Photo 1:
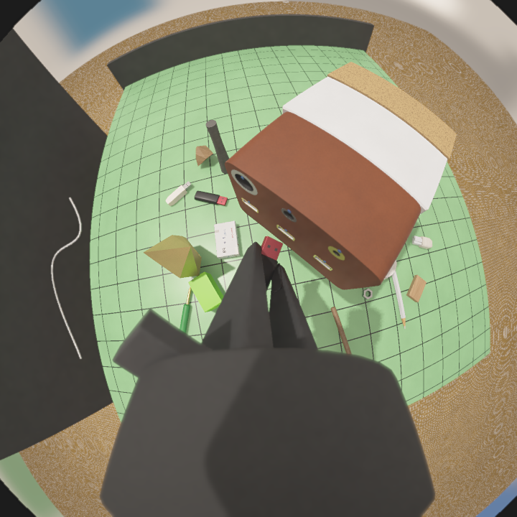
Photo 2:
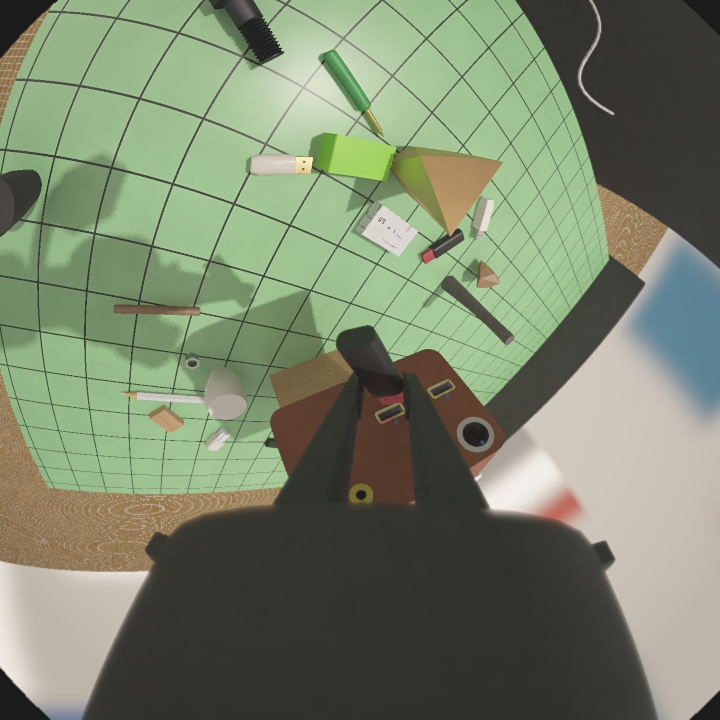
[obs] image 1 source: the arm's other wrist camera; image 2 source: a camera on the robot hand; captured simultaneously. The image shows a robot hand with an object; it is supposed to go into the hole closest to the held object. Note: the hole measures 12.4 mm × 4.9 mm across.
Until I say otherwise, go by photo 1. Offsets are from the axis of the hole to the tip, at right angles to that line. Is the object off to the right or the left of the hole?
It's off to the left.

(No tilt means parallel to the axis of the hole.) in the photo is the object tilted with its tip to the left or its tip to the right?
left

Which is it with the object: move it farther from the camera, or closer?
Move it closer to the camera, 2 mm.

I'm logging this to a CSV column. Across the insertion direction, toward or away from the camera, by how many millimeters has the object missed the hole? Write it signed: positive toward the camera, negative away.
-2
